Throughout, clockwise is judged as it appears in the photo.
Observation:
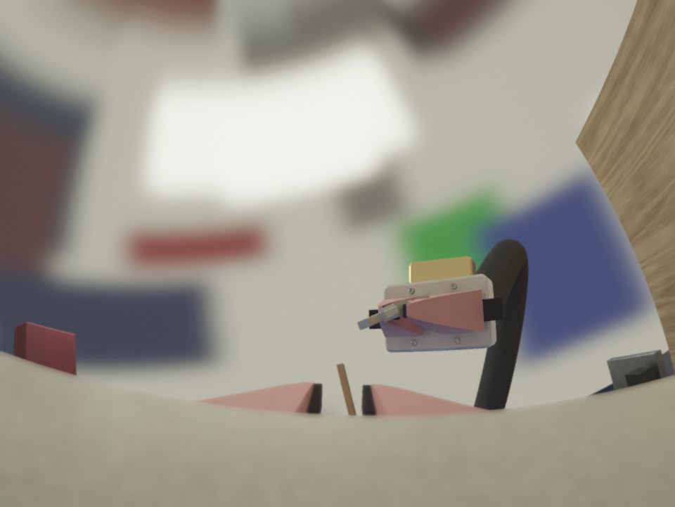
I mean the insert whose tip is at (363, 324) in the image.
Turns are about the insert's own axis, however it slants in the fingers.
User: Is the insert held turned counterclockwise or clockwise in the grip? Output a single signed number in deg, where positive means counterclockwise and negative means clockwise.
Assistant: 15

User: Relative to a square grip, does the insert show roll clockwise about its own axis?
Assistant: No
